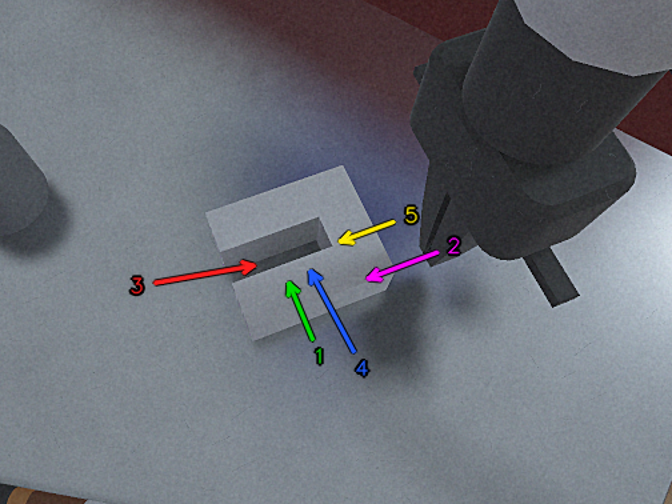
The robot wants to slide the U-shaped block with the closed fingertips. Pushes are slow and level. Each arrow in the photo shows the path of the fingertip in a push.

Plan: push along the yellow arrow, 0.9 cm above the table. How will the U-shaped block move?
It slides along with almost no turn.
